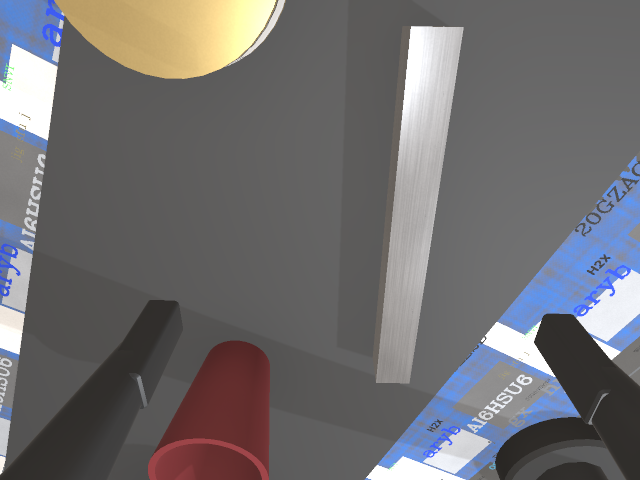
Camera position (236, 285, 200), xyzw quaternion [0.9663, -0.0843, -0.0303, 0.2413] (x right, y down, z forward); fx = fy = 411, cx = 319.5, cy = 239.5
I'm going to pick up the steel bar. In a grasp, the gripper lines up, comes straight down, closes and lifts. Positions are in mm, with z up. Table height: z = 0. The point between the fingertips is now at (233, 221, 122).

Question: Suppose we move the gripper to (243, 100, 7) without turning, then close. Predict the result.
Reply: It swings in the fingers, since they grip too far from its center of mass.
